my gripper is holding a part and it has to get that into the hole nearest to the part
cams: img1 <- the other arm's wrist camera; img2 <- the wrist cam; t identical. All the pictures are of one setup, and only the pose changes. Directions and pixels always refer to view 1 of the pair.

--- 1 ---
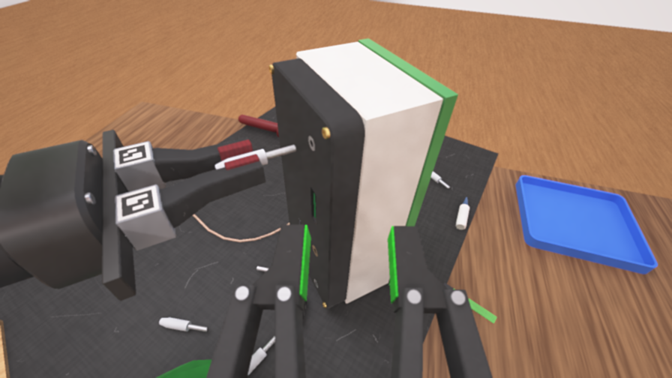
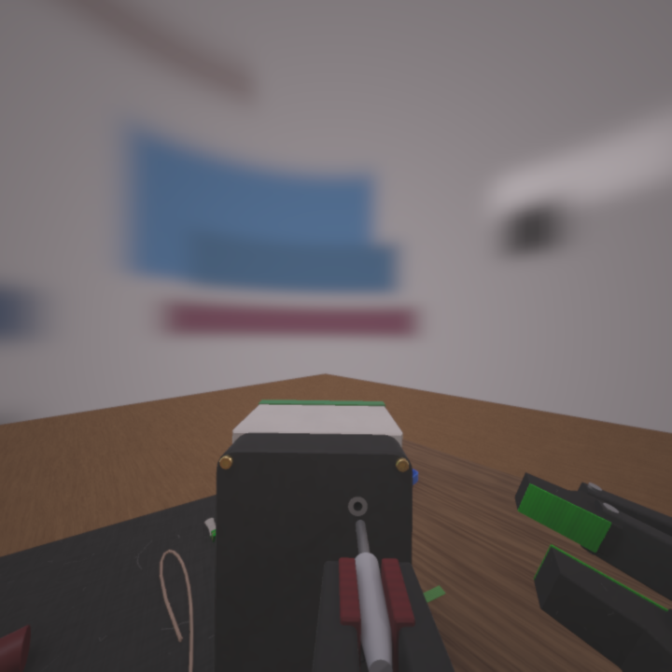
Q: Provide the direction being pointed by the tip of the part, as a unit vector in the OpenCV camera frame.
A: [0.88, -0.31, 0.35]

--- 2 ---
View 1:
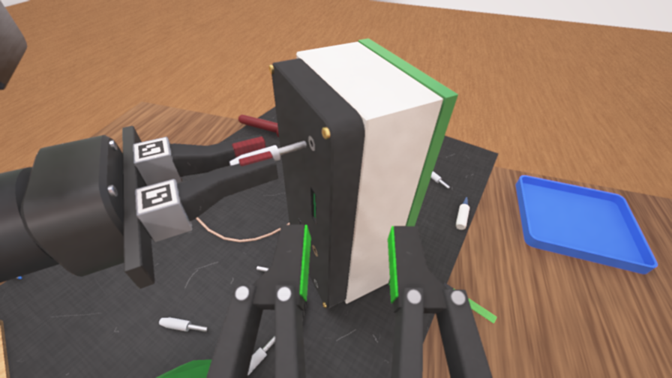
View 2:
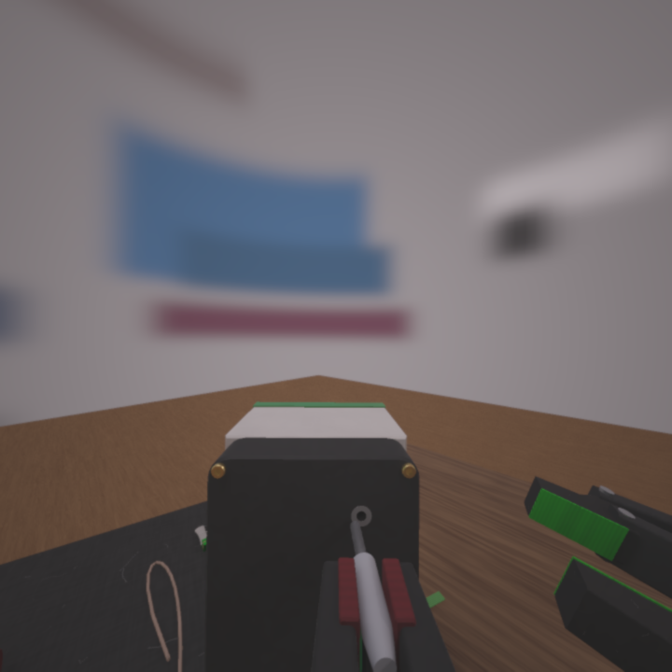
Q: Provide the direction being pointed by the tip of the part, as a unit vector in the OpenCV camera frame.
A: [0.86, -0.33, 0.39]

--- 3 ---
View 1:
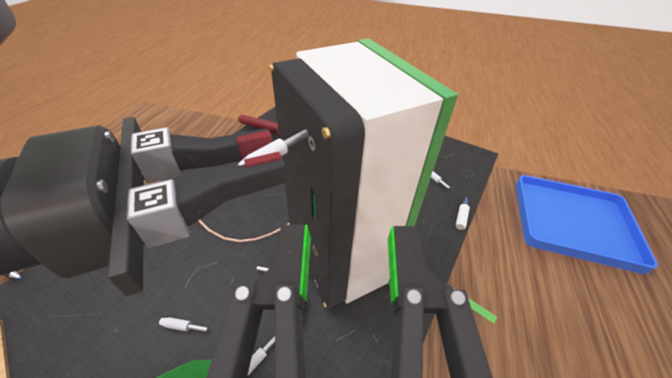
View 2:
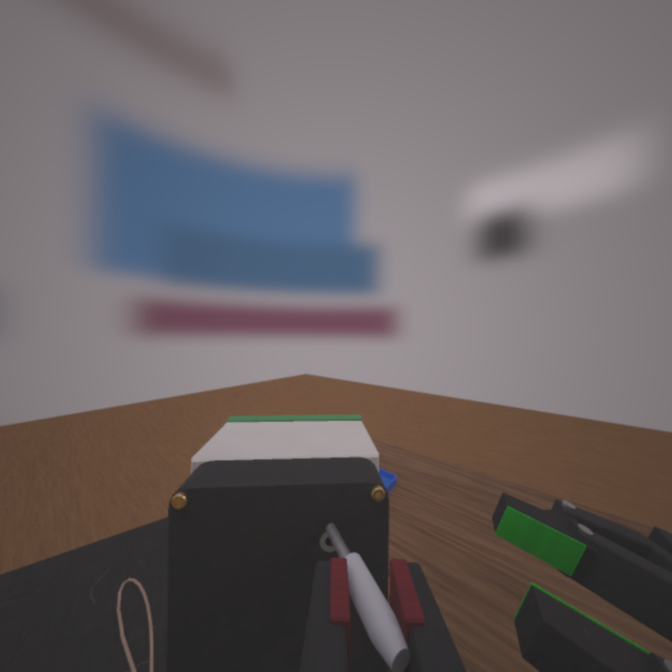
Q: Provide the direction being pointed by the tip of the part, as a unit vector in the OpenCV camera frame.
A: [0.68, -0.50, 0.54]

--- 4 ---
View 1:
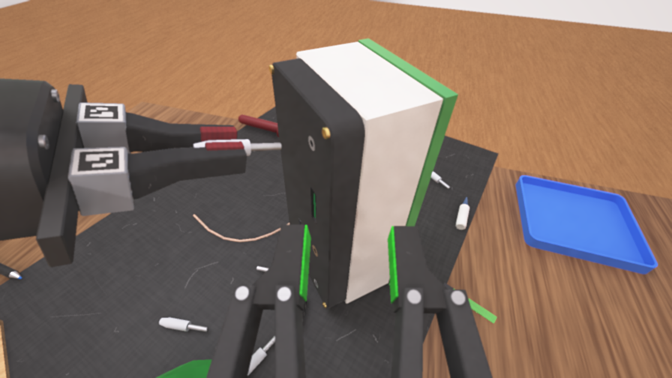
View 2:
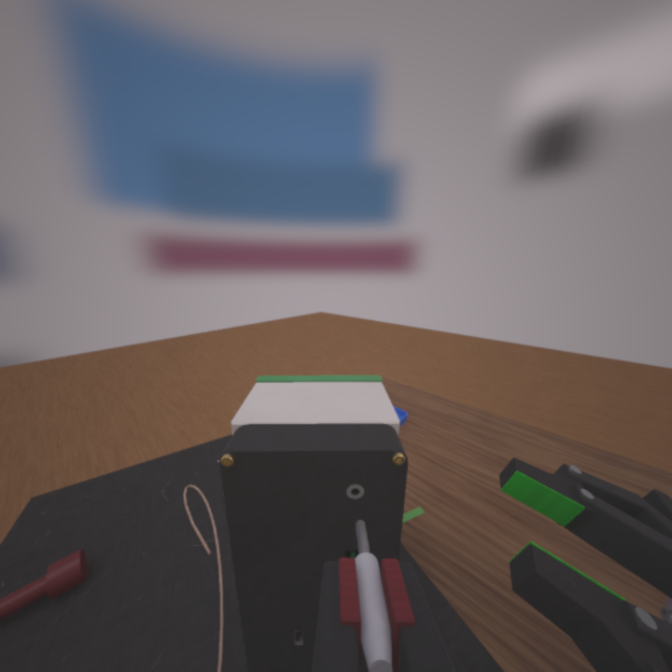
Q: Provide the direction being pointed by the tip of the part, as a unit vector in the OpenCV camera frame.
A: [0.86, -0.11, 0.50]

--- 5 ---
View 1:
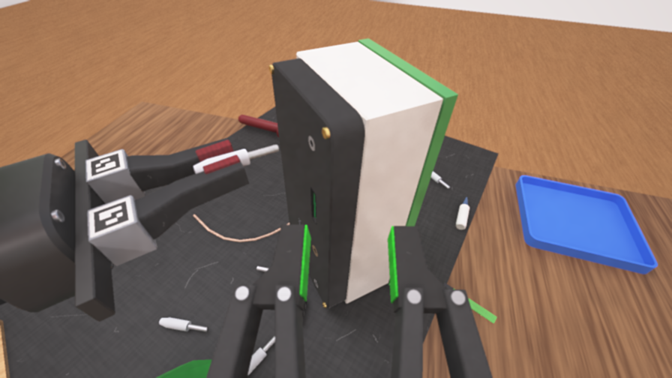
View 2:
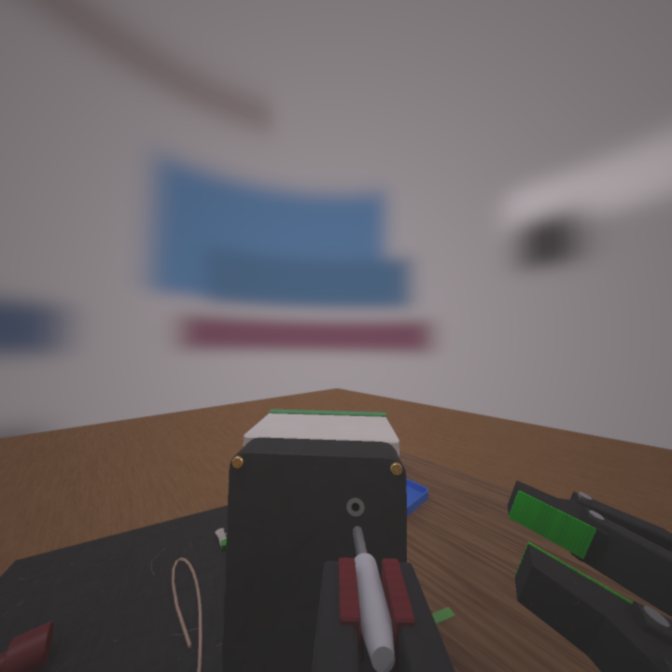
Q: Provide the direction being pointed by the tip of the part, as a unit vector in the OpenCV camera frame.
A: [0.83, -0.32, 0.45]
